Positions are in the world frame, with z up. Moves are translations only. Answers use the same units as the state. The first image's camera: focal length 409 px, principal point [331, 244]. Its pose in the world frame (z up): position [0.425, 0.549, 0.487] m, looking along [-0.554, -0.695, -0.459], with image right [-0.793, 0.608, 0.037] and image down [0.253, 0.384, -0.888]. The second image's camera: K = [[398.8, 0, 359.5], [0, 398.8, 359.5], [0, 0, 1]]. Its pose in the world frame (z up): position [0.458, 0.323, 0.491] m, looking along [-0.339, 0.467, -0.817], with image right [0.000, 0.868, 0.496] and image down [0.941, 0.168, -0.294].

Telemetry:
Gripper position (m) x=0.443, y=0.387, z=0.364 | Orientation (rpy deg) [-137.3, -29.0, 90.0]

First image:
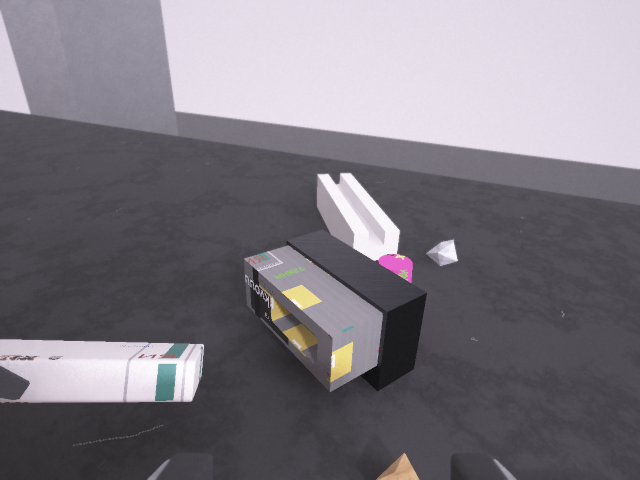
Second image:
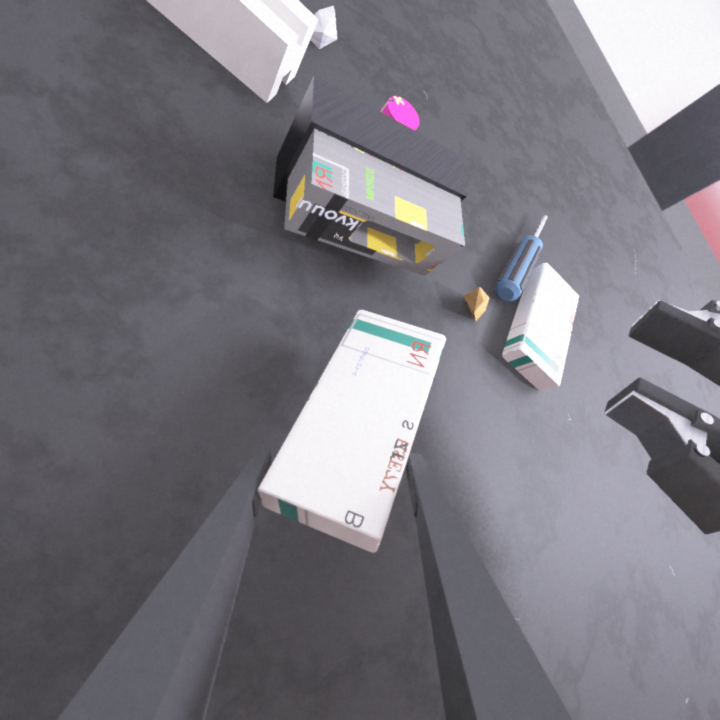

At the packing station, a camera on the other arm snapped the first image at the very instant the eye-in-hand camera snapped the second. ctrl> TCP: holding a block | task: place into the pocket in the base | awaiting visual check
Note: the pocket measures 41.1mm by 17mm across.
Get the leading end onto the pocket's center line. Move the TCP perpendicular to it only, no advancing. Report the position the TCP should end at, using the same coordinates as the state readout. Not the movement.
x=0.443, y=0.386, z=0.364
